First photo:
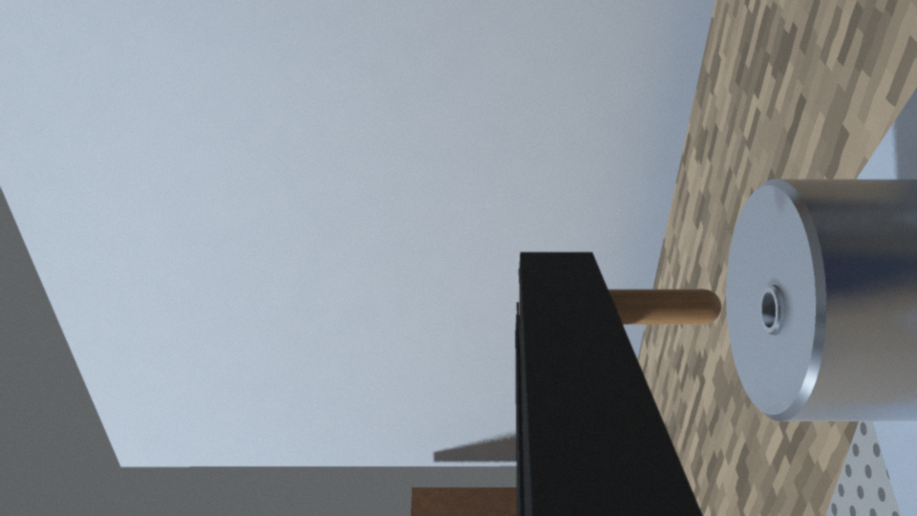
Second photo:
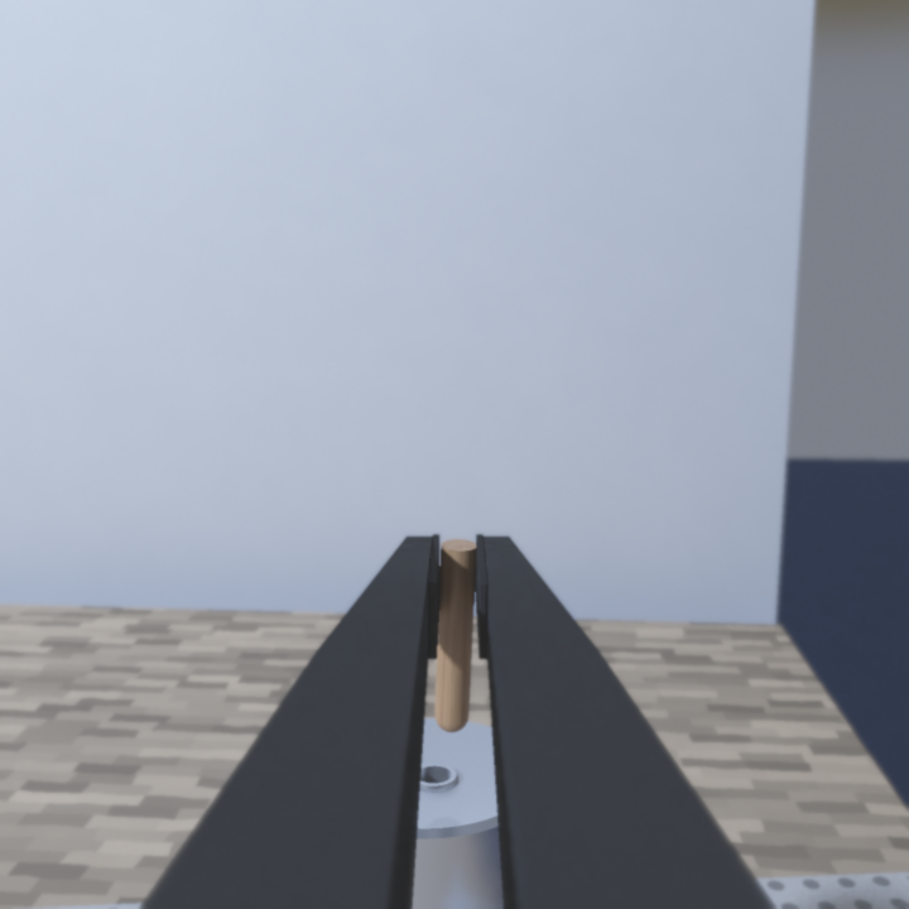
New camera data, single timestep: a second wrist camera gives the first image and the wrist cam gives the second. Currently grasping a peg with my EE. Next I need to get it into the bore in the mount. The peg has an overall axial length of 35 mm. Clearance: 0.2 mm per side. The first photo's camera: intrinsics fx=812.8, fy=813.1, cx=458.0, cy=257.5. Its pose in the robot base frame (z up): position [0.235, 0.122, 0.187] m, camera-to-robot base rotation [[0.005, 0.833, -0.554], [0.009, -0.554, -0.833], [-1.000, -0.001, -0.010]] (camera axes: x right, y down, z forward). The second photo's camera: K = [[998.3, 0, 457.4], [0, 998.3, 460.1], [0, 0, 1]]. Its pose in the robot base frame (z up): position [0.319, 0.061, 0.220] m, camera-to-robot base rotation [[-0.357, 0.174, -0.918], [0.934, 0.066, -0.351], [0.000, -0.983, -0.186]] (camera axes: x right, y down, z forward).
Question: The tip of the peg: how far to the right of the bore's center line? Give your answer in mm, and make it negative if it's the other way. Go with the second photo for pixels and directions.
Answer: 3.1
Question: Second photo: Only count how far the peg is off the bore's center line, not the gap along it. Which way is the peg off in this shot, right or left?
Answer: It's off to the right.
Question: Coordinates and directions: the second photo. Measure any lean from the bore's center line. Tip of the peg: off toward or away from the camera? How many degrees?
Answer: Away, 3°
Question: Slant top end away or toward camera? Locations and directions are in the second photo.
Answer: away
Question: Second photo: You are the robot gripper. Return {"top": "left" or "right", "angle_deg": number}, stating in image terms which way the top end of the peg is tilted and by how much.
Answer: {"top": "right", "angle_deg": 2}
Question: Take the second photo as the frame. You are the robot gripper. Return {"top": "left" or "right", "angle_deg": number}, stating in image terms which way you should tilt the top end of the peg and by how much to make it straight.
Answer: {"top": "left", "angle_deg": 2}
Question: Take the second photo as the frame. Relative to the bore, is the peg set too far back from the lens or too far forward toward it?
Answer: Too far forward toward the lens, 3.0 mm.
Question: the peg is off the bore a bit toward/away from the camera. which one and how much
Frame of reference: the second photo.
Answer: toward, 3.0 mm
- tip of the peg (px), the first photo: (719, 306)
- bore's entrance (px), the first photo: (768, 309)
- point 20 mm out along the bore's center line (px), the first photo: (657, 309)
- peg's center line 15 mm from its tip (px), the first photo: (635, 306)
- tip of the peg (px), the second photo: (451, 730)
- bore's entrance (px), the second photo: (434, 774)
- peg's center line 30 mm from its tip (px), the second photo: (458, 571)
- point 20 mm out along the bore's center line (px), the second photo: (433, 671)
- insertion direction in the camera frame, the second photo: [0.00, 0.98, 0.19]
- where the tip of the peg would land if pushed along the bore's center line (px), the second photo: (451, 782)
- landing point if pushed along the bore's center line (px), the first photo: (778, 306)
